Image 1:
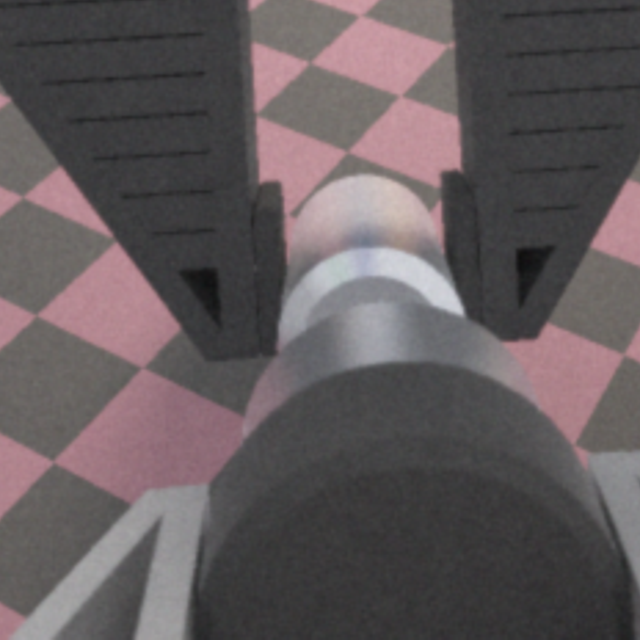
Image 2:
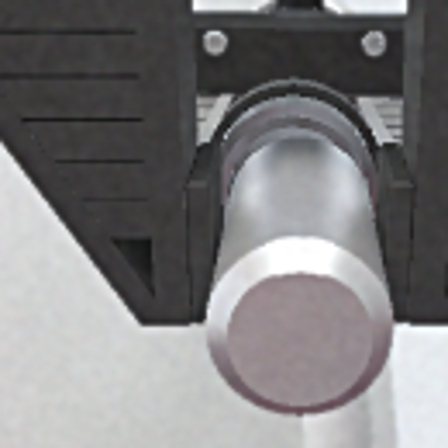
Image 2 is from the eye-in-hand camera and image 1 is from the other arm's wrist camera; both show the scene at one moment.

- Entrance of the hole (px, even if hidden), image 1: (393, 446)
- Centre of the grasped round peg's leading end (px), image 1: (373, 348)
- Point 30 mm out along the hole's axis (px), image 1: (378, 303)
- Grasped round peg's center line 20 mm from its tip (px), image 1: (368, 291)
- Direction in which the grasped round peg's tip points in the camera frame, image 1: [0.03, 0.03, -1.00]
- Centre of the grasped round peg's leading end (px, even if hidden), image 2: (299, 203)
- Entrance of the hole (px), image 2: (292, 194)
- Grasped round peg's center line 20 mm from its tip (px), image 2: (299, 258)
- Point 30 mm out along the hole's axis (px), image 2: (291, 241)
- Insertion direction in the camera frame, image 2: [0.00, -0.37, 0.93]
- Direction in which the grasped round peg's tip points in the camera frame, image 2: [0.00, -0.47, 0.88]
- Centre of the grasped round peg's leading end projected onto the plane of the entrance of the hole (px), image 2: (299, 183)
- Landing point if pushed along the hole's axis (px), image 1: (381, 429)
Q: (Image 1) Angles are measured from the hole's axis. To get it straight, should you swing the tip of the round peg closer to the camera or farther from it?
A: farther
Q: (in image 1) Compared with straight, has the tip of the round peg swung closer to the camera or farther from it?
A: closer
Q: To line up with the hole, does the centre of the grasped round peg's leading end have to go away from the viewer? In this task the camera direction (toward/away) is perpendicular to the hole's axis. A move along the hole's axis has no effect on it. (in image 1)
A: Yes
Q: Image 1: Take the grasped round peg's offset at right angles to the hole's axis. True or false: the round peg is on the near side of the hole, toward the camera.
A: True
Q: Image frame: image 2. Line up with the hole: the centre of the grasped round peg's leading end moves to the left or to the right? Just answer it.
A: Left
